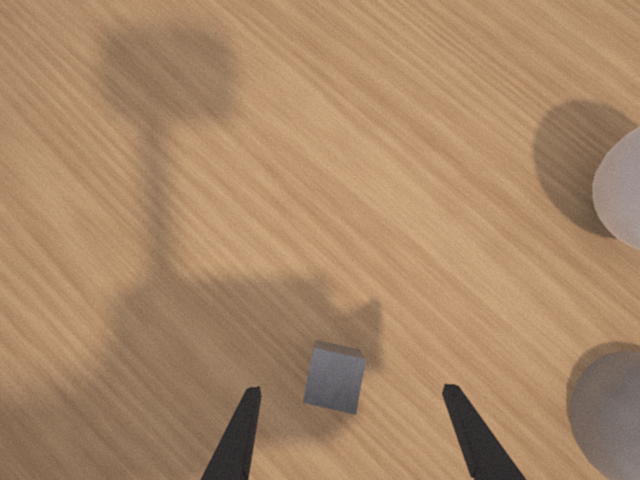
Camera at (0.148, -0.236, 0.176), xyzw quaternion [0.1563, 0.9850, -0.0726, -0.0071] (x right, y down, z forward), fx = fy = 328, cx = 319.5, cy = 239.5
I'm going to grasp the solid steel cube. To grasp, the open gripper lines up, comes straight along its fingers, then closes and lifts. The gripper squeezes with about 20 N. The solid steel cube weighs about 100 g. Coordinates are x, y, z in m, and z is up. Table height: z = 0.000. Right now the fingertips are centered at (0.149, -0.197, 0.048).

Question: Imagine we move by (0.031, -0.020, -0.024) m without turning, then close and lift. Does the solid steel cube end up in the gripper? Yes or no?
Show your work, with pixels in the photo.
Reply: Open fingertips: (192, 351) and (341, 349)
Their height above the table: 0.024 m
Way in: a finger hits the solid steel cube at (343, 356).
Answer: No
